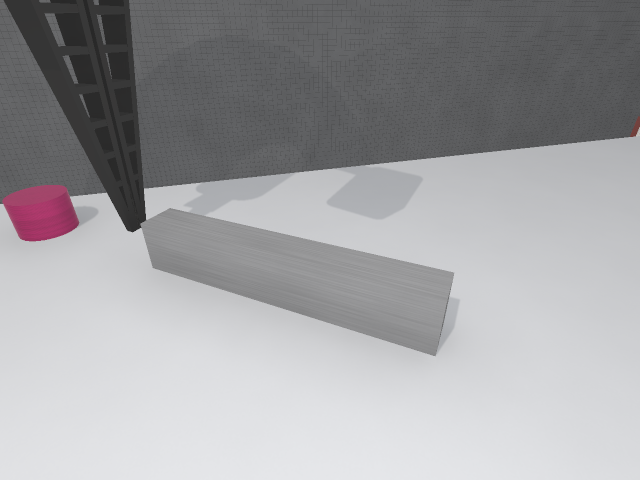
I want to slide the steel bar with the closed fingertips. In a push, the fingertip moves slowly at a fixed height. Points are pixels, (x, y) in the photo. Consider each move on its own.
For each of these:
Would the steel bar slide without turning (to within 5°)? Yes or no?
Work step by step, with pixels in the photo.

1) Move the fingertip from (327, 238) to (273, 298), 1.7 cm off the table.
Center of mass: (280, 269)
Looking along the push, its line passes 1.0 cm left of the center of mass.
Pushing on the left turns it clockwise.
Answer: No

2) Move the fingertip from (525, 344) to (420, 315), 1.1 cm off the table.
Center of mass: (280, 269)
Looking along the push, its line passes 0.1 cm left of the center of mass.
That leaves almost no lever to turn it.
Answer: Yes

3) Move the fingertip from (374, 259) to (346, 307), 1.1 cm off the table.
Center of mass: (280, 269)
Looking along the push, its line passes 3.7 cm left of the center of mass.
Pushing on the left turns it clockwise.
Answer: No

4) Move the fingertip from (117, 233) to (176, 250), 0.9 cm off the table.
Center of mass: (280, 269)
Looking along the push, its line passes 0.1 cm right of the center of mass.
That leaves almost no lever to turn it.
Answer: Yes

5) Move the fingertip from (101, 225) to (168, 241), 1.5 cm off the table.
Center of mass: (280, 269)
The line of the push goes through the center of mass.
That leaves almost no lever to turn it.
Answer: Yes

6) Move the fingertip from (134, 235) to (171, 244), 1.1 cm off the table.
Center of mass: (280, 269)
Looking along the push, its line passes 0.3 cm left of the center of mass.
That leaves almost no lever to turn it.
Answer: Yes
